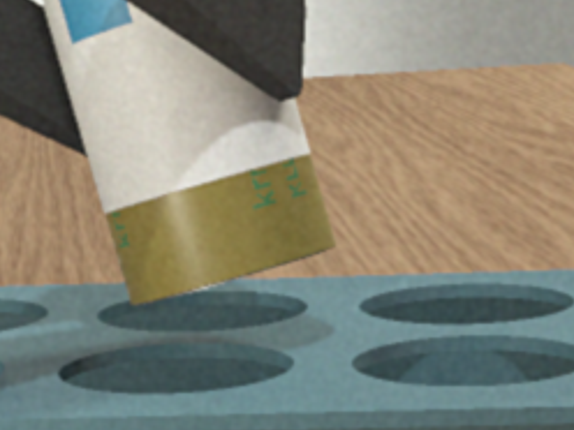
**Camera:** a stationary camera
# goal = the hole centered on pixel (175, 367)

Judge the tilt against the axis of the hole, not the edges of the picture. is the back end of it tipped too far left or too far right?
left
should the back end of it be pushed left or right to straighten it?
right
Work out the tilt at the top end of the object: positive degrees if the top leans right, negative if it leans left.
-13°
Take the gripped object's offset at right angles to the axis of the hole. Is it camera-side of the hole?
No.
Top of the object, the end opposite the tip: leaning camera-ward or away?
Away
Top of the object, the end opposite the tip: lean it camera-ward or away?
Camera-ward
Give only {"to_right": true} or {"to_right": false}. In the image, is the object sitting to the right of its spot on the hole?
{"to_right": true}
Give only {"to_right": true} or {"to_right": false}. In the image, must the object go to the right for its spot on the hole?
{"to_right": false}
